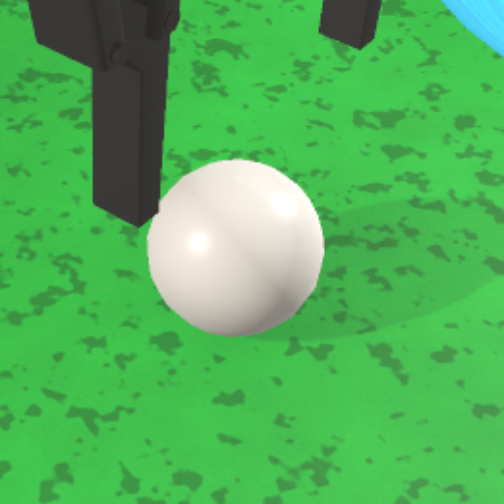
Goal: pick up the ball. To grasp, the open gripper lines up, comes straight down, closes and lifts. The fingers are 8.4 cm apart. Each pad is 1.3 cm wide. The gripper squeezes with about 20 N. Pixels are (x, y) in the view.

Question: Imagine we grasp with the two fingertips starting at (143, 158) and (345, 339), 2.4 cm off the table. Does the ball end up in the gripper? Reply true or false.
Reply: true
